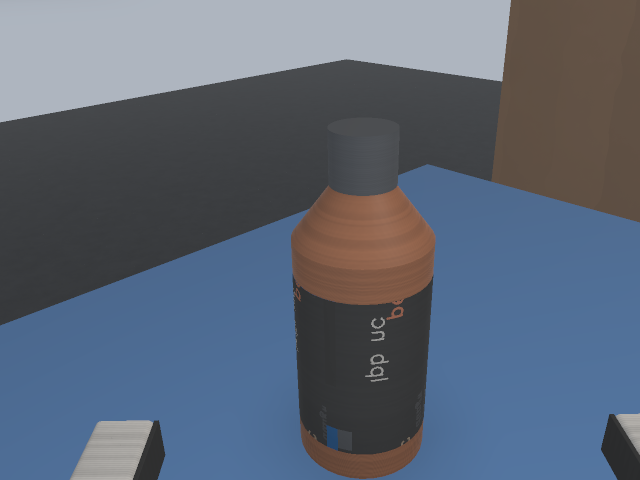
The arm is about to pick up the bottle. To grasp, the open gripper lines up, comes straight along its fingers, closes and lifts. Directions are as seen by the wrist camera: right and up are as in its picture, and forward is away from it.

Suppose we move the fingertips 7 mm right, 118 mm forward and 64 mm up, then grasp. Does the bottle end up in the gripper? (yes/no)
yes

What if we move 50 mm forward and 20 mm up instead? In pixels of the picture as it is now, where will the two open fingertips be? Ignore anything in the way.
[207, 312] and [521, 306]

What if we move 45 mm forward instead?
[204, 384] and [527, 379]
